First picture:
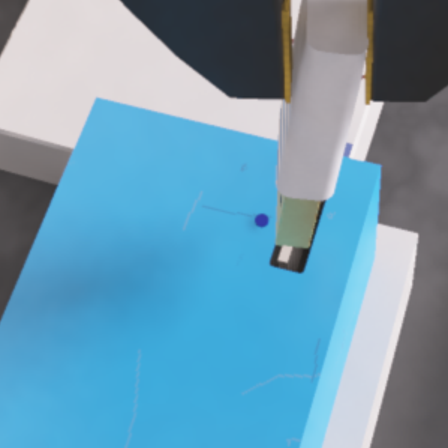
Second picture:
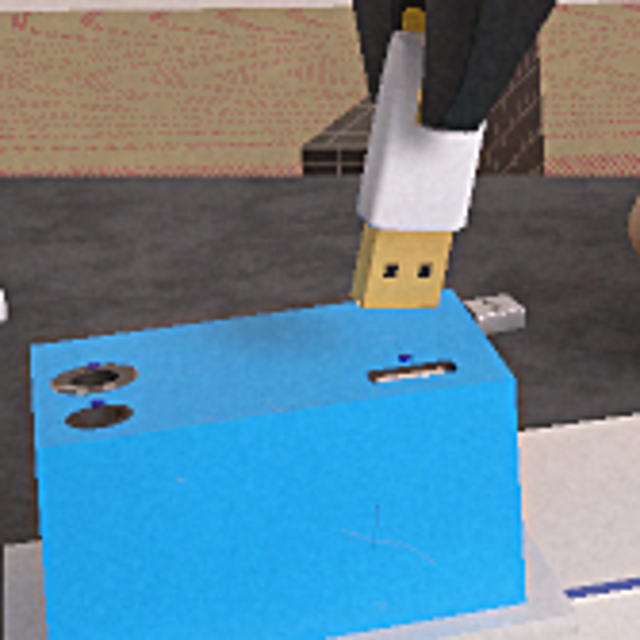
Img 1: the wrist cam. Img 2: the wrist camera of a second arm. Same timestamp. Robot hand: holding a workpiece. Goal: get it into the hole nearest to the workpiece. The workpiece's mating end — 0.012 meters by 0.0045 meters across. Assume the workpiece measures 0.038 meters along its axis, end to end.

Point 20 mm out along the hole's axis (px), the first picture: (294, 163)
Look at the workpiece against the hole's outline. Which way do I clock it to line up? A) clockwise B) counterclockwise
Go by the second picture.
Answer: A
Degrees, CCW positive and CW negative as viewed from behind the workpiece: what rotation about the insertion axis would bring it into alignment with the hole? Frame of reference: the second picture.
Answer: -13.9°
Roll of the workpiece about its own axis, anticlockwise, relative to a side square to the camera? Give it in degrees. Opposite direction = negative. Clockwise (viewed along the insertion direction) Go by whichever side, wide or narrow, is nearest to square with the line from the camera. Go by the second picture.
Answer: 27.9
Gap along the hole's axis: 10 mm
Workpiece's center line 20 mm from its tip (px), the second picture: (420, 167)
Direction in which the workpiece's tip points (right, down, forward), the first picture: [-0.18, 0.66, 0.73]
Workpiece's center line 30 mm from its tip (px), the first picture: (326, 57)
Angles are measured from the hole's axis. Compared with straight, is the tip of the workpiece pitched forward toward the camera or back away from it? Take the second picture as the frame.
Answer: The tip is pitched back away from the camera.
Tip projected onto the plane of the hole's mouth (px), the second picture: (398, 373)
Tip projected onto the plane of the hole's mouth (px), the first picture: (295, 242)
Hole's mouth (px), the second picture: (411, 371)
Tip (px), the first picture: (293, 210)
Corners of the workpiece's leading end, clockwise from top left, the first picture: (278, 173), (310, 177), (308, 249), (274, 246)
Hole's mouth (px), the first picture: (298, 230)
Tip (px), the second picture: (394, 303)
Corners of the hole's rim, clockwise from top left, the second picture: (364, 371), (451, 359), (458, 370), (370, 383)
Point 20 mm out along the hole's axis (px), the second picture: (404, 232)
